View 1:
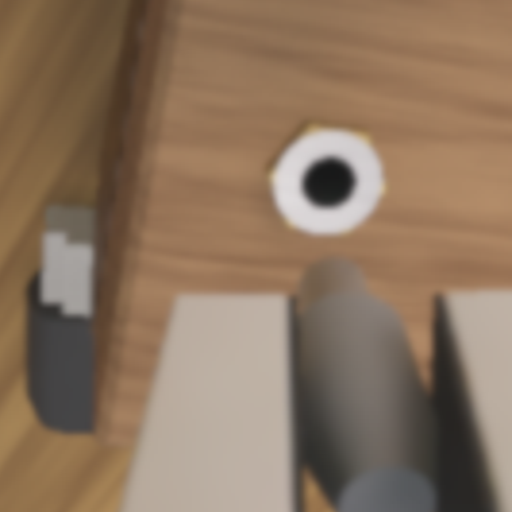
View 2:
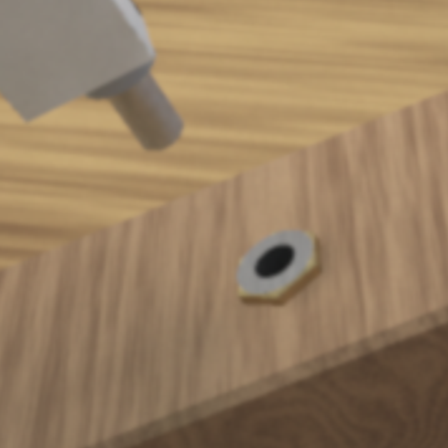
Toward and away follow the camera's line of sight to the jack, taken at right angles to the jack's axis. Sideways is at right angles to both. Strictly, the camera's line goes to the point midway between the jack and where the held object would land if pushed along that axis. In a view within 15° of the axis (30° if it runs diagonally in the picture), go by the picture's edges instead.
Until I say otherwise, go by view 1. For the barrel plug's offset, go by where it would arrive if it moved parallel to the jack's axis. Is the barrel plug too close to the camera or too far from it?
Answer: Too close
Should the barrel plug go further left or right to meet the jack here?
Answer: right
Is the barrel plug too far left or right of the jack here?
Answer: left
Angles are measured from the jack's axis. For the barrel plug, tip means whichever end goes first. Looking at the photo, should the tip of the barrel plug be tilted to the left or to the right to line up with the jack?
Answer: To the left.
